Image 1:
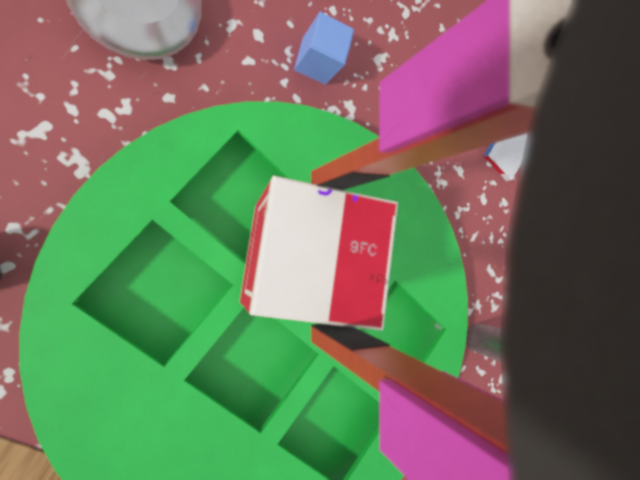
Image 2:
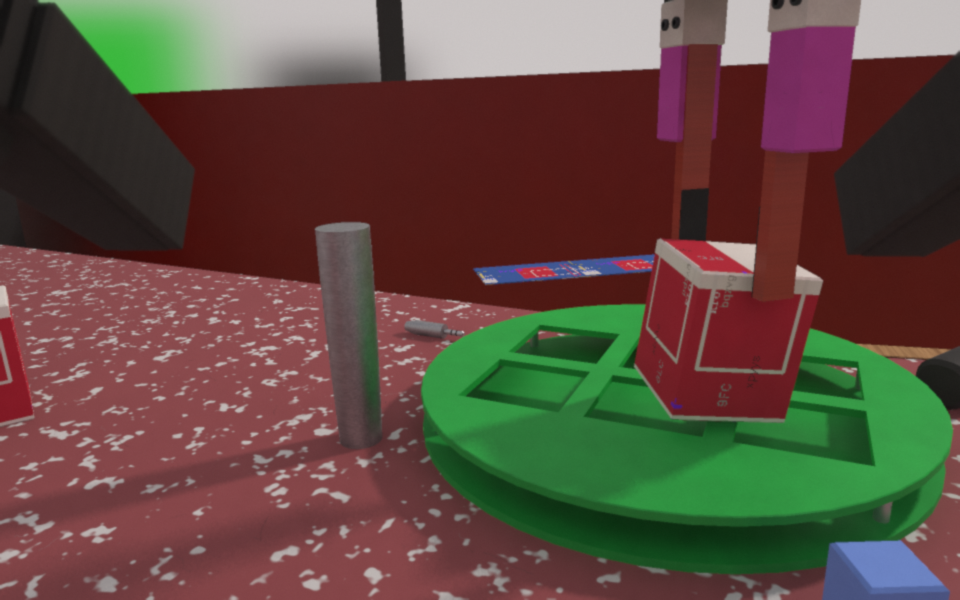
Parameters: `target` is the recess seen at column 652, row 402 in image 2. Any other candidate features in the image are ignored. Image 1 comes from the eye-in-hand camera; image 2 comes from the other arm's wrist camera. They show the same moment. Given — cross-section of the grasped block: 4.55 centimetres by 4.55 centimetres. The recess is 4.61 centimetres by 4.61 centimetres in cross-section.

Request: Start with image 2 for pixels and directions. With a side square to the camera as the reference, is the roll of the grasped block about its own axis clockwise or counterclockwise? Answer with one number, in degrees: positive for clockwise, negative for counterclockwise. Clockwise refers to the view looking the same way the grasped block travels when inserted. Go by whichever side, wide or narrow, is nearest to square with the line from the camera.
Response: -28
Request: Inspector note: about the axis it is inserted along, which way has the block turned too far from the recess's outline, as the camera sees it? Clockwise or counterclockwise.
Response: counterclockwise
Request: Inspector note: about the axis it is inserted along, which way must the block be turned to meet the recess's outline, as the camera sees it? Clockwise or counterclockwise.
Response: clockwise
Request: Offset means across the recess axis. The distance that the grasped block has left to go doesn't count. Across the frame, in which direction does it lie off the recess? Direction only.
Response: right
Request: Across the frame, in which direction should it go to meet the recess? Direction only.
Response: left
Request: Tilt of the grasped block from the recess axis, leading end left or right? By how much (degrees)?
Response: Left, 8°
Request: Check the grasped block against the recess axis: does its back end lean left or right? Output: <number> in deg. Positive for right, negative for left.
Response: 8
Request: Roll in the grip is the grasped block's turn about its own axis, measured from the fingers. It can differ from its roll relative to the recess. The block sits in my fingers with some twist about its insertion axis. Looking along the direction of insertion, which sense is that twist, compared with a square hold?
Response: Clockwise
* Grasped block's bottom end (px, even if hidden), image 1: (294, 260)
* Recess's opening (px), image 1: (327, 274)
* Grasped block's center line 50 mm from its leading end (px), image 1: (322, 255)
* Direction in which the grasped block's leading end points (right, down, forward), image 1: [-0.27, 0.09, 0.96]
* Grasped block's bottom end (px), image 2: (703, 394)
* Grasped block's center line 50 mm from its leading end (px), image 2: (729, 280)
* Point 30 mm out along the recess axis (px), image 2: (655, 335)
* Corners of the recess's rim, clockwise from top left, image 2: (612, 374), (717, 389), (702, 437), (583, 416)
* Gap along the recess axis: 4 mm
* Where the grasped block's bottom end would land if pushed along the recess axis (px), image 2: (703, 403)
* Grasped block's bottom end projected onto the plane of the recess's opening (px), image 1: (291, 260)
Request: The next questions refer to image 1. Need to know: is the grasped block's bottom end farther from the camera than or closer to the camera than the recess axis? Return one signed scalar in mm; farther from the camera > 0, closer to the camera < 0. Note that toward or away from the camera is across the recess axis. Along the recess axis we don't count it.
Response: -20
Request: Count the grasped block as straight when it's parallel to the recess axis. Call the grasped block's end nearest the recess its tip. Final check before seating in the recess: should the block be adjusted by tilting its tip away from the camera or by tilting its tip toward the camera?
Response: It should be adjusted by tilting its tip 7° toward the camera.
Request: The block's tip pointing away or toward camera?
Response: away
